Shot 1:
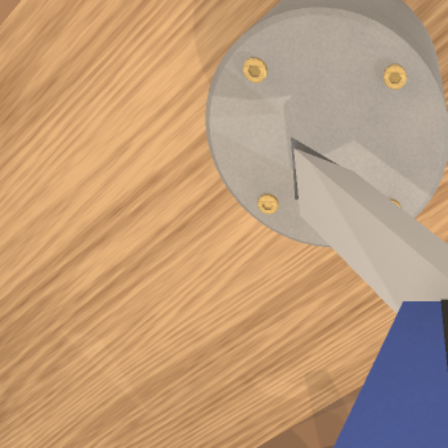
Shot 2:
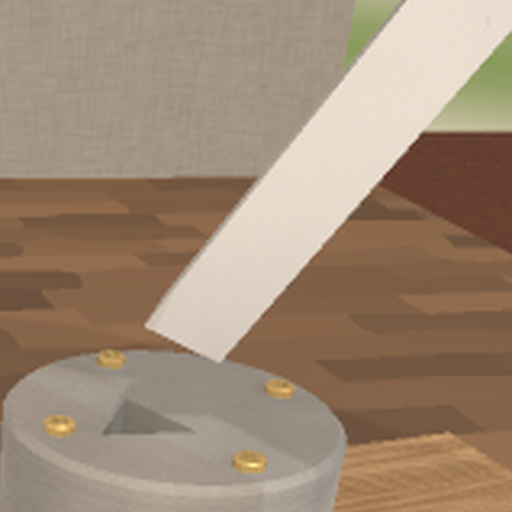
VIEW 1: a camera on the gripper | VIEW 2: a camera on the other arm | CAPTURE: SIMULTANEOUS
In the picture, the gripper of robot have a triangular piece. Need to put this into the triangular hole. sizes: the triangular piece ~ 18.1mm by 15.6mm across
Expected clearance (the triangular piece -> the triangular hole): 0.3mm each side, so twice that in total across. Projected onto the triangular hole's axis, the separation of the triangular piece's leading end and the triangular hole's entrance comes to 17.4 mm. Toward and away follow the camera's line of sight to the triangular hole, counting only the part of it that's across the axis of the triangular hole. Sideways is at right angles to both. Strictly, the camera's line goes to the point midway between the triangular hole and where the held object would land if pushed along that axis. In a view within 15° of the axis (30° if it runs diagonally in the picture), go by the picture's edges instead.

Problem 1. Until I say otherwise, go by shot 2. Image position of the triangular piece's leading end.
(176, 328)
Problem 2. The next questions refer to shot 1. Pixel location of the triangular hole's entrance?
(312, 170)
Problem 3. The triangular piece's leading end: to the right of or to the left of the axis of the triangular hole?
Right
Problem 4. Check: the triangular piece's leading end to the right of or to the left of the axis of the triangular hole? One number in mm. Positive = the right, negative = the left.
1.6
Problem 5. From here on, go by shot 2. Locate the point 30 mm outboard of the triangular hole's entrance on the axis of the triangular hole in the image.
(160, 265)
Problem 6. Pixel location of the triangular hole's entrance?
(141, 421)
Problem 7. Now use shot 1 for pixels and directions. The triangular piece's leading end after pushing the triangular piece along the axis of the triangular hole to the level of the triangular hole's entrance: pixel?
(324, 153)
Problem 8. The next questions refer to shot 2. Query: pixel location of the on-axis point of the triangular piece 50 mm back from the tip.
(367, 97)
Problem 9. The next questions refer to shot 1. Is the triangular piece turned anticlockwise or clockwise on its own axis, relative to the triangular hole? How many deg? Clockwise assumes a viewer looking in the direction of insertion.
Anticlockwise, 2°
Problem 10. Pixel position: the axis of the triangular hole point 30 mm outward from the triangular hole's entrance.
(296, 218)
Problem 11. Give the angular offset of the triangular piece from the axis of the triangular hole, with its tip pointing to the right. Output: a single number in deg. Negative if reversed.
-29
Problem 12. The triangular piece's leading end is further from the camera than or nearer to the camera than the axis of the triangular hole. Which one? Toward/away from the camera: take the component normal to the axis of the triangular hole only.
Nearer
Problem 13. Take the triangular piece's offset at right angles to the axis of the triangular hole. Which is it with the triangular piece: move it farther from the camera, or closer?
Move it farther from the camera, 5.9 mm.
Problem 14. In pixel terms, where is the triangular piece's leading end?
(316, 178)
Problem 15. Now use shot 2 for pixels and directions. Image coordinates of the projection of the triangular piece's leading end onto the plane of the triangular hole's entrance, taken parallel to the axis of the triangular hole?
(164, 415)
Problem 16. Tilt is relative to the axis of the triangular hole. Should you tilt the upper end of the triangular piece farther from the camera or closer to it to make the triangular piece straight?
farther
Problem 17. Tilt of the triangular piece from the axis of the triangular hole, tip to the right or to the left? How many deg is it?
Left, 31°
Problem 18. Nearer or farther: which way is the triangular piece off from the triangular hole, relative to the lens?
Farther
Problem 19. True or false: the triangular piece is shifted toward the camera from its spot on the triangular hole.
False
